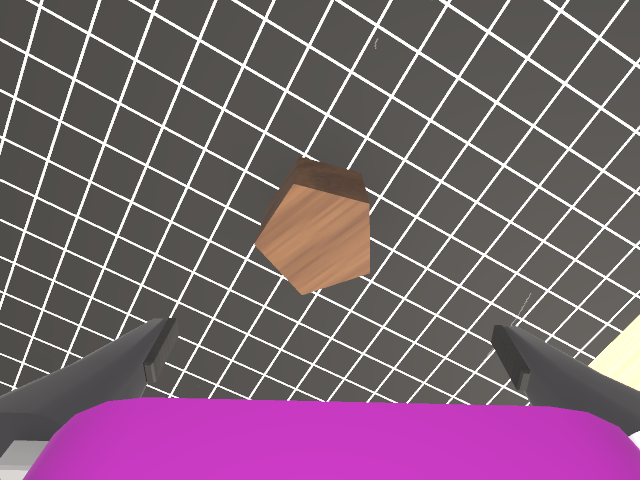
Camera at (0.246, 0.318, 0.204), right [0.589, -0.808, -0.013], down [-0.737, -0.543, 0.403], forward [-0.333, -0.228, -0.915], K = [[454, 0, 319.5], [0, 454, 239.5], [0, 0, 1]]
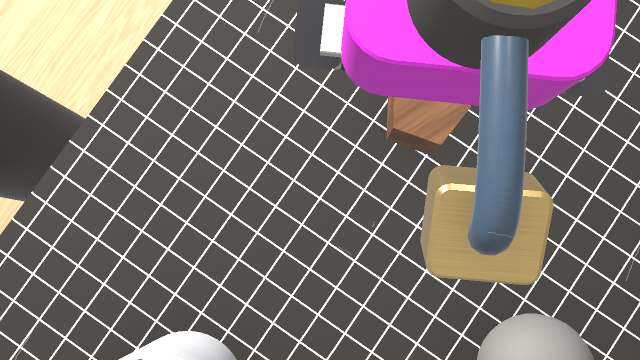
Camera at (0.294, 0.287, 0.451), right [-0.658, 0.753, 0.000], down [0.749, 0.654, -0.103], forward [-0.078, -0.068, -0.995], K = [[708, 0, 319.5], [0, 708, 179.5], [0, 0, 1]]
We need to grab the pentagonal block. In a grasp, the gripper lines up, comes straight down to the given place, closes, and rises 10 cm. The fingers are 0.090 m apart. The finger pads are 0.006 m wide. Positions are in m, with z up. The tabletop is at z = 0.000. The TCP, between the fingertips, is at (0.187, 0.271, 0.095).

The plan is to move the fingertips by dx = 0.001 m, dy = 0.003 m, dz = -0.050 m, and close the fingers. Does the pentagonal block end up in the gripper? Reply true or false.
false
